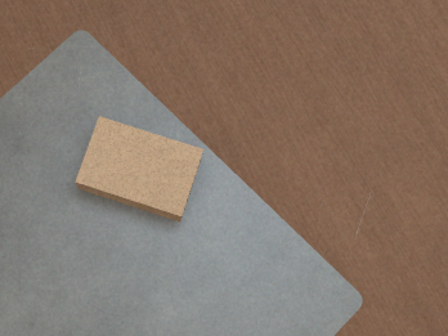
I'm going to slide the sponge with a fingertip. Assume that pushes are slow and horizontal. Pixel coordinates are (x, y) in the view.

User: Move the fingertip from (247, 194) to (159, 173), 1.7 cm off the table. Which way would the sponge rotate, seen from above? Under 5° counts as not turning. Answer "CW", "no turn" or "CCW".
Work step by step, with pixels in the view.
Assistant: In the view, it goes mostly left.
The center of mass is at (140, 169).
The push's line passes through the center of mass.
Pushing left, through the center of mass, slides it with almost no turn.
Answer: no turn
